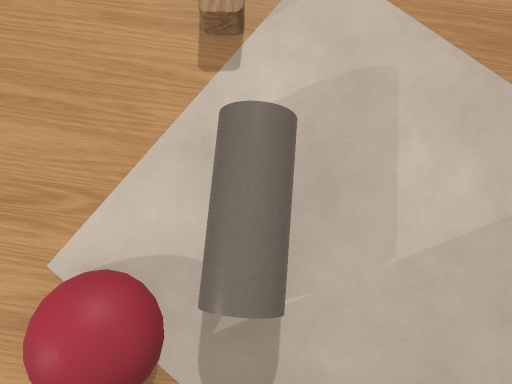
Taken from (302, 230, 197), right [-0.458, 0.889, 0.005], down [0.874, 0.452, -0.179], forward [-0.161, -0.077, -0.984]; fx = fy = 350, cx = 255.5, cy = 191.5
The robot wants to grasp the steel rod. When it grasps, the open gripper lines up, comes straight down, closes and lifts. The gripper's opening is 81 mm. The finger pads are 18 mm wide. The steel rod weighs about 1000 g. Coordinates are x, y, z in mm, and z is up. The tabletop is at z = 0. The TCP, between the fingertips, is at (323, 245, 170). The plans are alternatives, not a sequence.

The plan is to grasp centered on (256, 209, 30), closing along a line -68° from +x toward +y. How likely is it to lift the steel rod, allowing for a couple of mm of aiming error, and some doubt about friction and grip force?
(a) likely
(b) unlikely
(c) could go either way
b

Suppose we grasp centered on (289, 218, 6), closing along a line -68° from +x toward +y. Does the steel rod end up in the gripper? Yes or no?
Yes
